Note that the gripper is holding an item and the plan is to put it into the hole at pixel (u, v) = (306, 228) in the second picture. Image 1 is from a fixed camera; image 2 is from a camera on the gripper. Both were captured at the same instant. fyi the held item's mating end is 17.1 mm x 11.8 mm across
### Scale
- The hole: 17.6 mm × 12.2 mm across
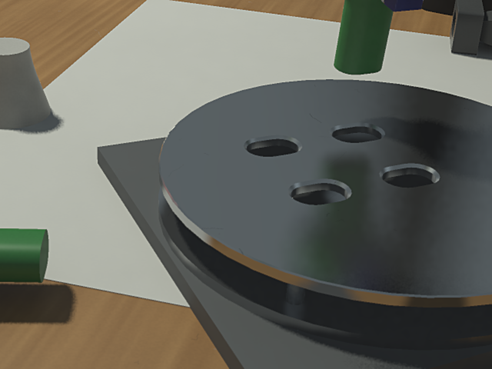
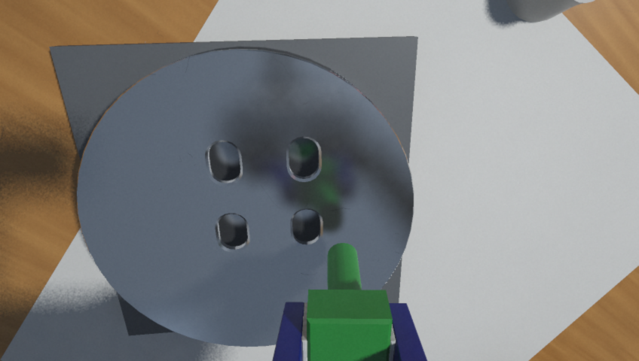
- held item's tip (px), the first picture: (357, 66)
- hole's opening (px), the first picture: (357, 132)
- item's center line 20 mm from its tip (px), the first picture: (368, 11)
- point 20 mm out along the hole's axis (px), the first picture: (364, 77)
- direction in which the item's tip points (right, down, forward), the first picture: [-0.10, 0.82, 0.56]
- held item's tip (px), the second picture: (342, 261)
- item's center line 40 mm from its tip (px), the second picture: (347, 337)
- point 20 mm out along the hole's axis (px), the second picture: (309, 254)
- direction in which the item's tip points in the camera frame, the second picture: [0.02, -0.39, 0.92]
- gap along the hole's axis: 18.4 mm
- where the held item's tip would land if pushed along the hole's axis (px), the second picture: (336, 237)
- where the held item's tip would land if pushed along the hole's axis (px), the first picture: (351, 115)
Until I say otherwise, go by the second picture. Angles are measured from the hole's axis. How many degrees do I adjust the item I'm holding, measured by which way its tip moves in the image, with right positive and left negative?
-6°
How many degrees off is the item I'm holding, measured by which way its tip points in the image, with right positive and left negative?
6°
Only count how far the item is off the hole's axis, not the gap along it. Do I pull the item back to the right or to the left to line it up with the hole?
left
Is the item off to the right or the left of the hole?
It's off to the right.
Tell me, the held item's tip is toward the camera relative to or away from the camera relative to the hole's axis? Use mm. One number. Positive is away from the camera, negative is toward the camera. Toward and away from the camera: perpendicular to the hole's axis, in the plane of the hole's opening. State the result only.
7.1
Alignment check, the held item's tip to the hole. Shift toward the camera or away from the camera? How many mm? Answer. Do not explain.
toward, 7.1 mm
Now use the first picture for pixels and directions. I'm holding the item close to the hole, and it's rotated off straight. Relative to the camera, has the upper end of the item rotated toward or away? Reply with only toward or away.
toward
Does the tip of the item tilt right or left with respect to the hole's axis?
left
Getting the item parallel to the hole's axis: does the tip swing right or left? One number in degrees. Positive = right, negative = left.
3
